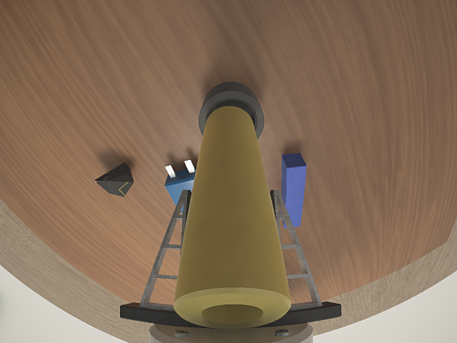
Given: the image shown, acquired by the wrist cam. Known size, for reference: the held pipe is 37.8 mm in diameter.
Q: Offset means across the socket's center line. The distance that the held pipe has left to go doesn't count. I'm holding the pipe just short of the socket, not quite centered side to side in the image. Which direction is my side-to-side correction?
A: Rightward.
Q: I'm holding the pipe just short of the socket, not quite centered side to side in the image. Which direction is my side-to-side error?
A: Leftward.
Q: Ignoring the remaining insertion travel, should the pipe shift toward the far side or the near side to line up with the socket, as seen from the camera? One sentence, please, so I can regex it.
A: It should shift toward the near side.
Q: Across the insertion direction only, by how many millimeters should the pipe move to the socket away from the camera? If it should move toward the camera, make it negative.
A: -1.9 mm
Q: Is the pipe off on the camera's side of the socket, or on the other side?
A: the other side
